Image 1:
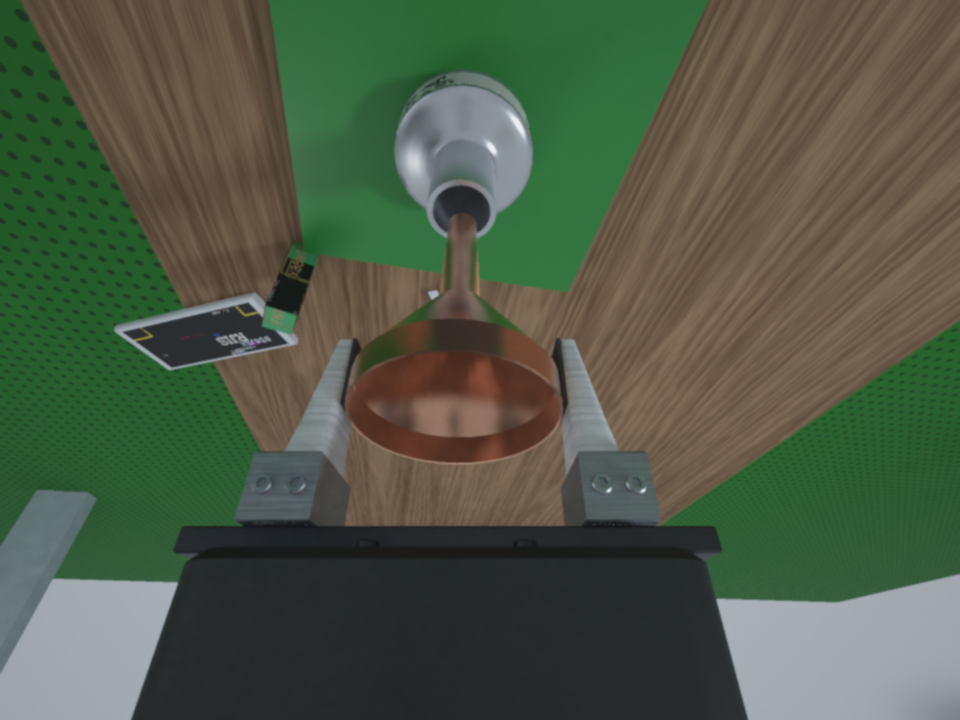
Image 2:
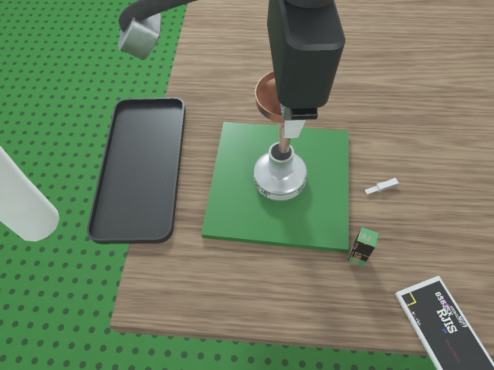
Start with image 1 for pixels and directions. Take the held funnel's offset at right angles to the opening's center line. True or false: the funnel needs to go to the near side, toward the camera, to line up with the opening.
True
